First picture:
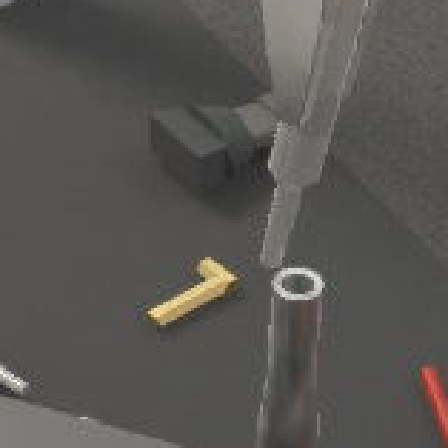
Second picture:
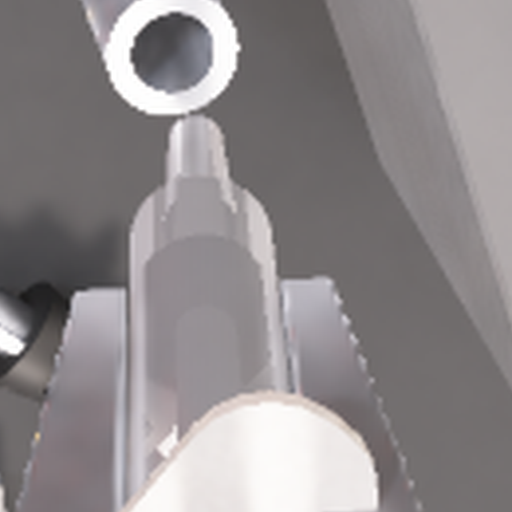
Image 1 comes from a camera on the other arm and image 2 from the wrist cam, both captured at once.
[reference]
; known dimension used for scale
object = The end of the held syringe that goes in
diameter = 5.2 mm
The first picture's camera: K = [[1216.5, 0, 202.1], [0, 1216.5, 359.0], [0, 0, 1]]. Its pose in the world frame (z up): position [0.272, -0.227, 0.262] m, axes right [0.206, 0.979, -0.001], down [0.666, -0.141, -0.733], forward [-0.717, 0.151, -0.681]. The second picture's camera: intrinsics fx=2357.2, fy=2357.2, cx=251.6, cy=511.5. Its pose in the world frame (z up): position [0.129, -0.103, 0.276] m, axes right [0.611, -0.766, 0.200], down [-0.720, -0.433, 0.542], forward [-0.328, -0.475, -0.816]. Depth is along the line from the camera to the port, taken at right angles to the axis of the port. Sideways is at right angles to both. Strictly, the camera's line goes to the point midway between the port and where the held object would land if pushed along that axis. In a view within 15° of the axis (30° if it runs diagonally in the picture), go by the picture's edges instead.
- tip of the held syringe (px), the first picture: [270, 262]
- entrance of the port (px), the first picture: [297, 283]
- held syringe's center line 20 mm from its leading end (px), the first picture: [292, 176]
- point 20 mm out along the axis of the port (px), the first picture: [303, 201]
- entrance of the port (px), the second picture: [172, 53]
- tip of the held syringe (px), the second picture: [195, 141]
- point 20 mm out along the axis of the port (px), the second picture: [221, 161]
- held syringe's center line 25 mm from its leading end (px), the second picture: [202, 263]
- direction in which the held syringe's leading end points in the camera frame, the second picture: [-0.04, -0.47, 0.88]
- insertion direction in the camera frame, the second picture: [-0.20, -0.54, 0.82]
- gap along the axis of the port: 3.1 mm
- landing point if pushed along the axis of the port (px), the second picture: [188, 124]
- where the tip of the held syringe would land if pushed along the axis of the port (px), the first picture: [270, 274]
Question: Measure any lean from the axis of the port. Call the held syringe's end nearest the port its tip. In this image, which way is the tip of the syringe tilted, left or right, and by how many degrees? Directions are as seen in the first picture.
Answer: Left, 9.7 degrees
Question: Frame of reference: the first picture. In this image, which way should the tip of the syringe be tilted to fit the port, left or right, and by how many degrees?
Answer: Right, 9.7 degrees
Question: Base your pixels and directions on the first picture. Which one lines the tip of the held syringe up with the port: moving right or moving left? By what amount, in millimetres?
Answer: 5.7 mm right
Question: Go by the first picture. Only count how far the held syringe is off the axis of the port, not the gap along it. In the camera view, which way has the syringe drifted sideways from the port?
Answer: To the left
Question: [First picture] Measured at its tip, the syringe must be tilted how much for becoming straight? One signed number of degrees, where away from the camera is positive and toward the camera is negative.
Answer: +4.6°
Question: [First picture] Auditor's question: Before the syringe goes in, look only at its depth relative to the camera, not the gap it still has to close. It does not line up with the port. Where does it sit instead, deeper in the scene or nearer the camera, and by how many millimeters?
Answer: Deeper in the scene, 2.5 mm
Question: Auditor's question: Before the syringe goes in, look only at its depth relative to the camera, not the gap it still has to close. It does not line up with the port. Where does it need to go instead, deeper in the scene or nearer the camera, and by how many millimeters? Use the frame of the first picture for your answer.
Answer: Nearer the camera, 2.5 mm
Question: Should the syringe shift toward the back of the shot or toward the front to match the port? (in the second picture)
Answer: Toward the front
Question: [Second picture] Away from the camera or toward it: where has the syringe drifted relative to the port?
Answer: Away from it
